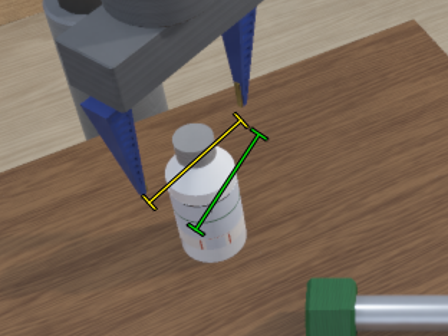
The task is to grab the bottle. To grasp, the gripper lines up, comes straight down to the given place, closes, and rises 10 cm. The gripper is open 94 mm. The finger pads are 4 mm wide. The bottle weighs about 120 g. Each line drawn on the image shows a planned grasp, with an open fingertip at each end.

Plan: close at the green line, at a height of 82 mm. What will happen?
The fingers miss it, and close on air.
